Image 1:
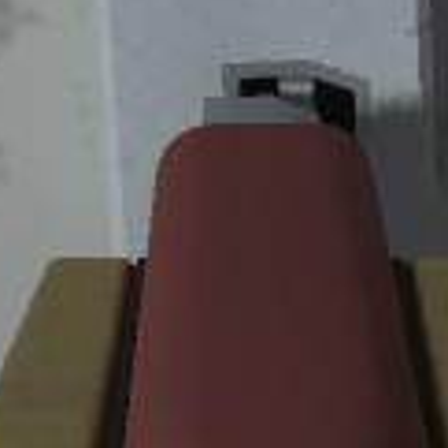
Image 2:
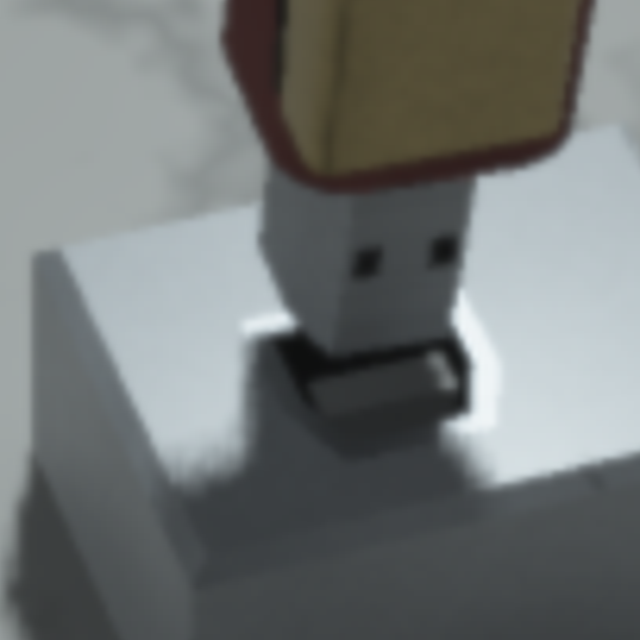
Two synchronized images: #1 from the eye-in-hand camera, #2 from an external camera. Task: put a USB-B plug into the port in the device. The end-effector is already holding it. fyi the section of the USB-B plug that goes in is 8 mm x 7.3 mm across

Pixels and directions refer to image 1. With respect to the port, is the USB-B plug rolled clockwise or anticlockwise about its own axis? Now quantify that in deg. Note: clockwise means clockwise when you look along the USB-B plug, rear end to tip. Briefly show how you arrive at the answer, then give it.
Across its tip, its midline runs from (204, 155) to (318, 154)
Matched to the port, that would run from (204, 158) to (318, 152)
So it's rolled about 3° clockwise
So: clockwise, 3°
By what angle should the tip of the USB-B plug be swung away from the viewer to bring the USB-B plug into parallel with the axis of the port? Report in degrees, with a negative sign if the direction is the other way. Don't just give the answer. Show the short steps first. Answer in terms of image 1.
If it were straight, the USB-B plug would be seen about 24° from end-on
It's seen about 22° from end-on
Its rear end leans 24 - 22 = 2° toward the viewer, so its tip points away from the viewer
So: -2
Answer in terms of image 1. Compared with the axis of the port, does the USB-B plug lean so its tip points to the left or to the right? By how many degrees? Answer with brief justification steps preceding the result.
Tip at (261, 155)
30 mm back along its center line: (270, 402)
If it were straight, that would be at (258, 427)
The difference has a component of 13.1 px to the right
At about 21.38 px/mm, that's 13.1 / 21.38 = 0.6 mm
Its rear end leans asin(0.6 / 30) = 1° that way, so its tip points to the left
So: left, 1°
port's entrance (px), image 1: (298, 135)
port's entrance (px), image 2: (383, 371)
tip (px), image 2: (366, 292)
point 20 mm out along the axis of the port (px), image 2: (412, 29)
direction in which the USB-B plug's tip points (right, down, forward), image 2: [-0.09, 0.59, 0.81]
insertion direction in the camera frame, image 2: [-0.04, 0.59, 0.80]
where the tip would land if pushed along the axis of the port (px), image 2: (362, 335)
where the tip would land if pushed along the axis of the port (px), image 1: (261, 138)
